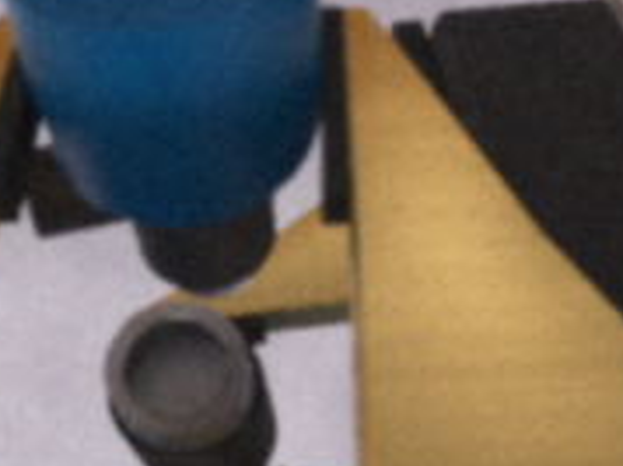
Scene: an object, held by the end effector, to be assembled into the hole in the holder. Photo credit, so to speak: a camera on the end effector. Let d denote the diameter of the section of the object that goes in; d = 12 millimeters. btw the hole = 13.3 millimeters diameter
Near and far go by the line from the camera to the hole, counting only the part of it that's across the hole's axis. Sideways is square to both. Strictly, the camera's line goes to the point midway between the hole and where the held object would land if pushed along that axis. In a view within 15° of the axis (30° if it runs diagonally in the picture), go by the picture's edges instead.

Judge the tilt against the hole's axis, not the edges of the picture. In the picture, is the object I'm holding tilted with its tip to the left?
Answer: Yes
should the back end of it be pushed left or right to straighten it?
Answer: left
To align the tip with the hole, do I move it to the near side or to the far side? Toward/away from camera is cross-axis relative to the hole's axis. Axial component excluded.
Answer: Near side
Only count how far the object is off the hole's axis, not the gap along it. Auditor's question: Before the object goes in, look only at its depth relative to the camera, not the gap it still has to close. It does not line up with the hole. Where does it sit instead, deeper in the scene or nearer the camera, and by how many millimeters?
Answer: Deeper in the scene, 6.0 mm
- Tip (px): (211, 256)
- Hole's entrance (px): (174, 365)
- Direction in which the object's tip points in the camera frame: [-0.01, 0.66, 0.75]
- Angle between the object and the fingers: 90°
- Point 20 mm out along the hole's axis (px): (139, 288)
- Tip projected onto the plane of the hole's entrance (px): (225, 302)
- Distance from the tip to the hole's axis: 10.7 mm
